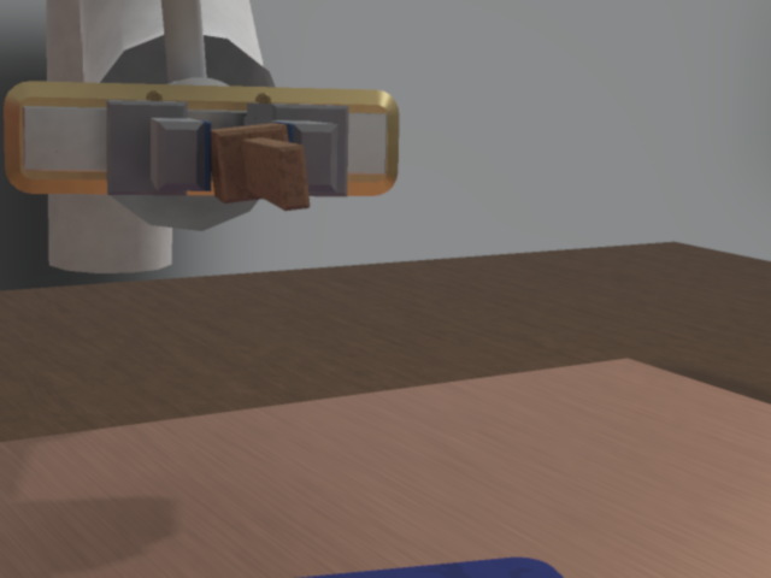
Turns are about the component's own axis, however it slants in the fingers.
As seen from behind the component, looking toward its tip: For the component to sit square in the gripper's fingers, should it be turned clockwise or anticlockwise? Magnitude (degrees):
Anticlockwise, 7°

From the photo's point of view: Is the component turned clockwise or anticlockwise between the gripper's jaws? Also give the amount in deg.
Anticlockwise, 7°

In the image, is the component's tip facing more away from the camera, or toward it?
Toward

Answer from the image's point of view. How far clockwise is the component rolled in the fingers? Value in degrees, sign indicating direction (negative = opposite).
-7

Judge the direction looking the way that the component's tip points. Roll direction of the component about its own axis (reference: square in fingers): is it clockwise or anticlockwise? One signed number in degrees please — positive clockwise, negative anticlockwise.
7
